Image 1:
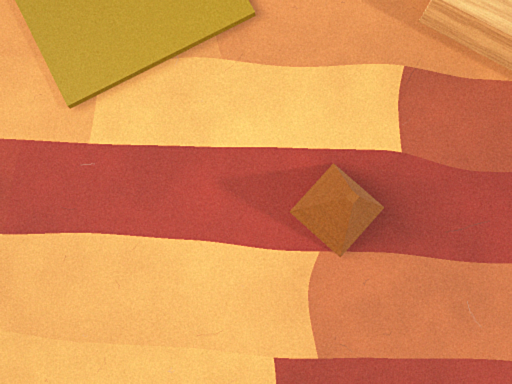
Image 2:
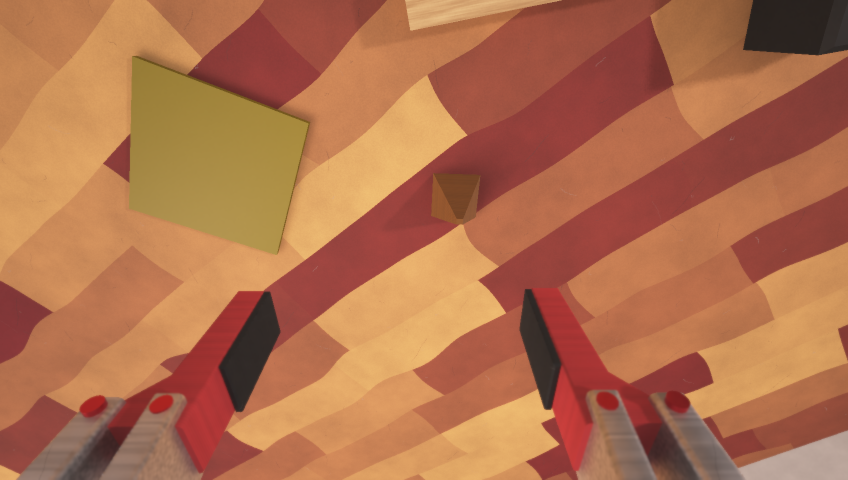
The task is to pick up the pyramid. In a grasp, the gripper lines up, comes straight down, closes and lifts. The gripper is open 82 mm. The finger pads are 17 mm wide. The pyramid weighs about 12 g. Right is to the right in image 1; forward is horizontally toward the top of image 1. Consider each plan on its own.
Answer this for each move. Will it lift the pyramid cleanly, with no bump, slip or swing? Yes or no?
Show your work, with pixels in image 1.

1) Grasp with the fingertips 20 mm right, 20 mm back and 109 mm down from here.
Open fingertips: (284, 117) and (446, 245)
Their height above the table: 25 mm
Way in: clear.
The fingers overlap it by 11 mm from their tips.
Width at the pads: 12 mm
Once gripped, the pads press on it about 20° from head-on.
Weight: about 12 g
Center of mass: (340, 206), 5 mm horizontally from the middle of where it's gripped
The pads can hold that.
Answer: Yes

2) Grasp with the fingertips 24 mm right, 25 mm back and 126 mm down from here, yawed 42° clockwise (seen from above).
Open fingertips: (347, 108) and (381, 293)
Their height above the table: 7 mm
Way in: clear.
The fingers overlap it by 30 mm from their tips.
They meet a corner or a slope.
That's too steep for friction to hold.
Answer: No

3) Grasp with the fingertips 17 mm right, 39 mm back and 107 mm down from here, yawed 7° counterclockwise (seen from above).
Open fingertips: (271, 170) and (451, 283)
Their height above the table: 26 mm
Way in: clear.
The fingers overlap it by 12 mm from their tips.
Width at the pads: 12 mm
Once gripped, the pads press on it about 20° from head-on.
Weight: about 12 g
Center of mass: (340, 206), 2 mm horizontally from the middle of where it's gripped
The pads can hold that.
Answer: Yes

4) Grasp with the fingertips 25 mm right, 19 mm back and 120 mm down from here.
Open fingertips: (293, 122) and (448, 244)
Their height above the table: 13 mm
Way in: clear.
The fingers overlap it by 11 mm from their tips.
Width at the pads: 20 mm
Once gripped, the pads press on it about 20° from head-on.
Weight: about 12 g
Center of mass: (340, 206), 8 mm horizontally from the middle of where it's gripped
The pads can hold that.
Answer: Yes
